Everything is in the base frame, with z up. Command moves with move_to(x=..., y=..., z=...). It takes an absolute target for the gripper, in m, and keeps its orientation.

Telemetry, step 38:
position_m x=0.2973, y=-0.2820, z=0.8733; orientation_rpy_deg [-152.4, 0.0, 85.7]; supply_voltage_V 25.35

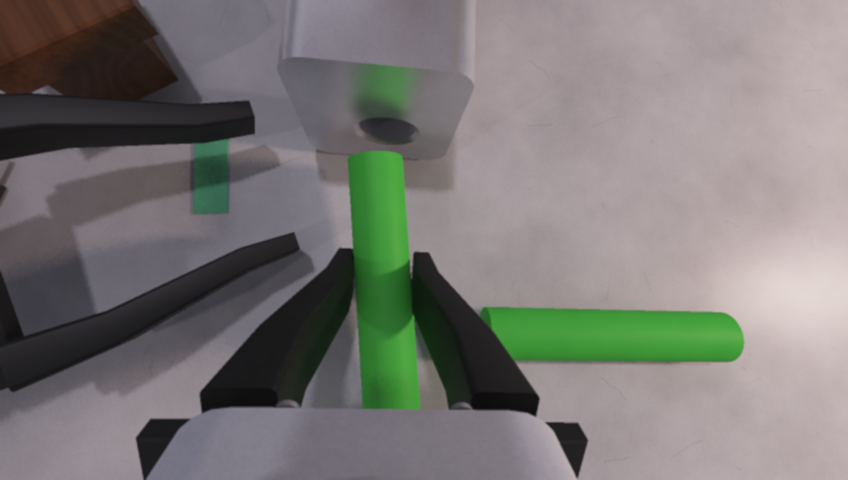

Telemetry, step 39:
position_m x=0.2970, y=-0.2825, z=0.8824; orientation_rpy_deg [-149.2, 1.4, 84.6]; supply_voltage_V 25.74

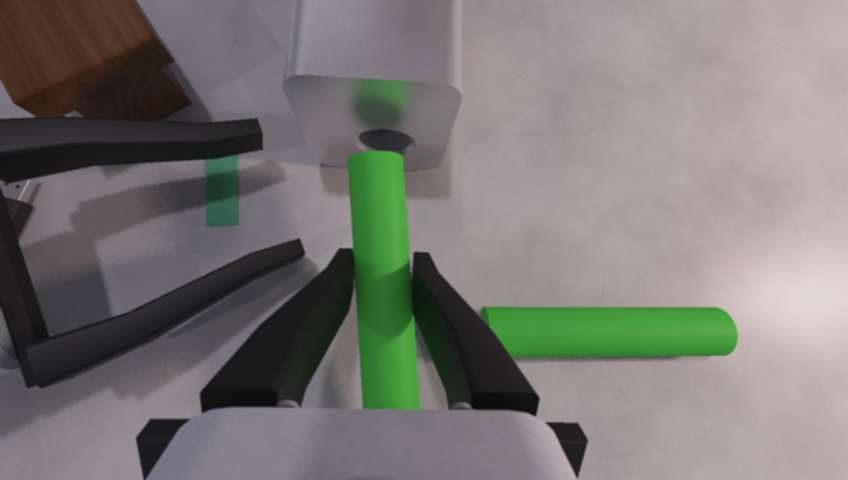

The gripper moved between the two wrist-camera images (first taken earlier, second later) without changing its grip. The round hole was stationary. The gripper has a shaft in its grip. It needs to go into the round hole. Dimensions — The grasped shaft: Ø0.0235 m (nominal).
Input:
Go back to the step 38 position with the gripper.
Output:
move_to(x=0.2973, y=-0.2820, z=0.8733)
